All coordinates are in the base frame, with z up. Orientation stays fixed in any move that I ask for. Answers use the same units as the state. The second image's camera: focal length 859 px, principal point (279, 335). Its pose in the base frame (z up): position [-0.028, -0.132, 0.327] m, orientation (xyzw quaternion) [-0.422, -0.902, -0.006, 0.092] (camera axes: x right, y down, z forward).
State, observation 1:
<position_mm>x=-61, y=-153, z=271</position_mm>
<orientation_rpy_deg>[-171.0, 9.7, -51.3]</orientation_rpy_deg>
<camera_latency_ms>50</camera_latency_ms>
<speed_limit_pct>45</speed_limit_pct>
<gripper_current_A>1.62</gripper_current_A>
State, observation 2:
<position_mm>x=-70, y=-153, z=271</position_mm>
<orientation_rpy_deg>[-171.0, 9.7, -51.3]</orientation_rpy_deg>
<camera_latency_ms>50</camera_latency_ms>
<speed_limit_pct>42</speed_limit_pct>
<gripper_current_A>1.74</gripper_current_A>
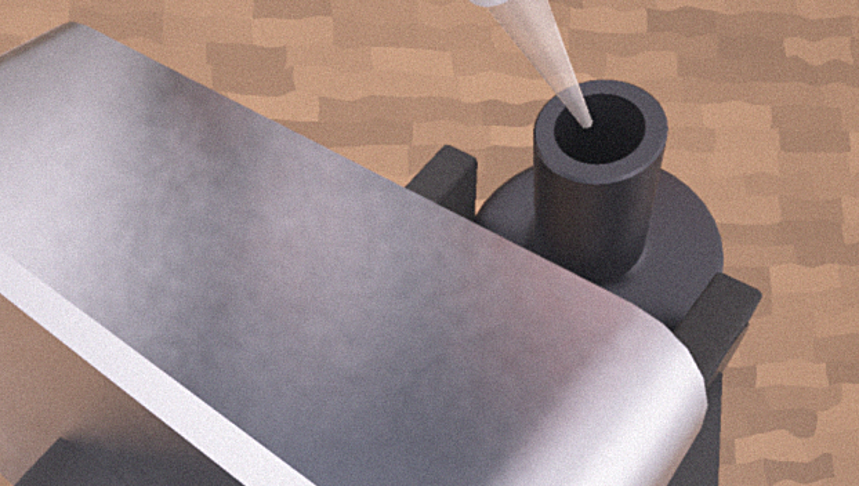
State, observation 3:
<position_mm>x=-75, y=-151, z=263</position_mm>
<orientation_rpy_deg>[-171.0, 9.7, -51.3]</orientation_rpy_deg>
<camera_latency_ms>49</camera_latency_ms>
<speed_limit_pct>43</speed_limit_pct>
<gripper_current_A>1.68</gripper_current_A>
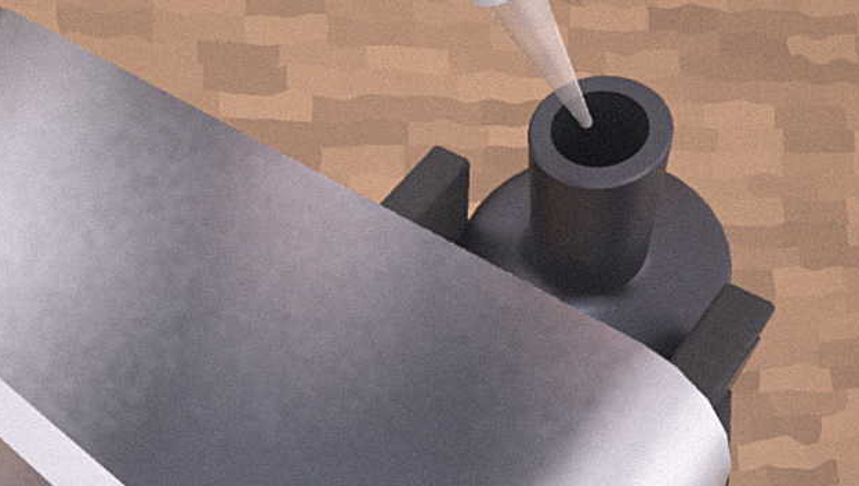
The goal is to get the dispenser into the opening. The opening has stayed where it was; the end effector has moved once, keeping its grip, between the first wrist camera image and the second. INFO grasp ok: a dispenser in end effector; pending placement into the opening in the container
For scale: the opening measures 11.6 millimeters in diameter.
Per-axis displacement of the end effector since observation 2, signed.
x=-5, y=2, z=-8
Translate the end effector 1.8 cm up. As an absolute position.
x=-75, y=-151, z=281
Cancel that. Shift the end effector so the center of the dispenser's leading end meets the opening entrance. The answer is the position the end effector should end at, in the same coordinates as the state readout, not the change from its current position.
x=-76, y=-149, z=263
